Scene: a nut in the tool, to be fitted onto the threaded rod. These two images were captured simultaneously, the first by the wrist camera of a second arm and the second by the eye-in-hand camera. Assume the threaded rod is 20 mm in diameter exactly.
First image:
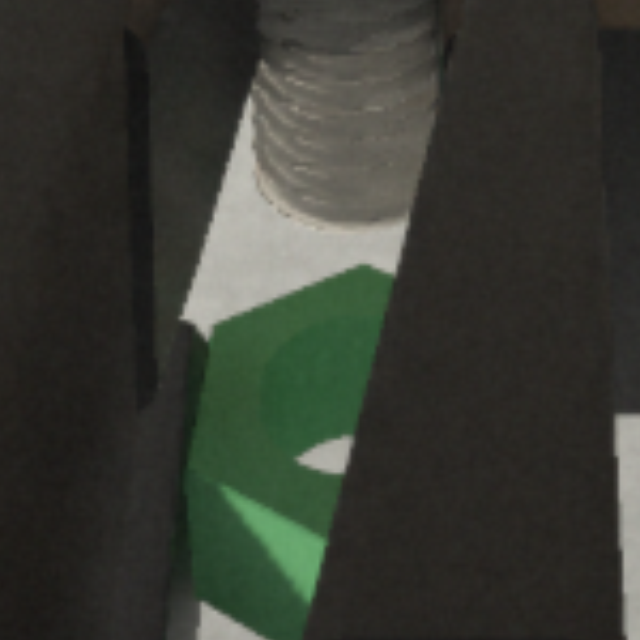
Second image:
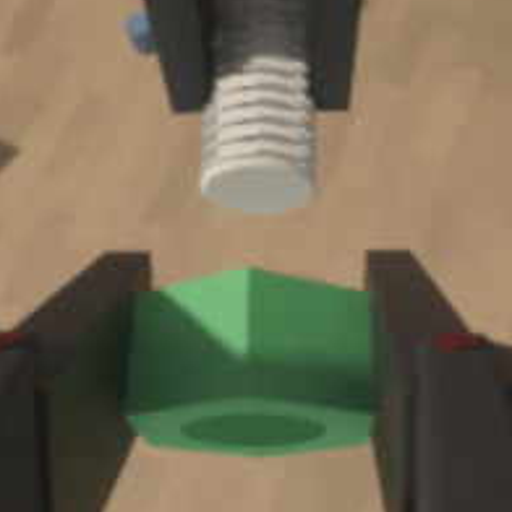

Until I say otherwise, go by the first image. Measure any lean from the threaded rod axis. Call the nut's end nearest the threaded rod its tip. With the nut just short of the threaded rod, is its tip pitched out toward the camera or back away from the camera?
Back away from the camera

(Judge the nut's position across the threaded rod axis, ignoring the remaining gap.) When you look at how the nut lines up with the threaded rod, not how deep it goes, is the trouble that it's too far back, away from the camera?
No

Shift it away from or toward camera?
Away
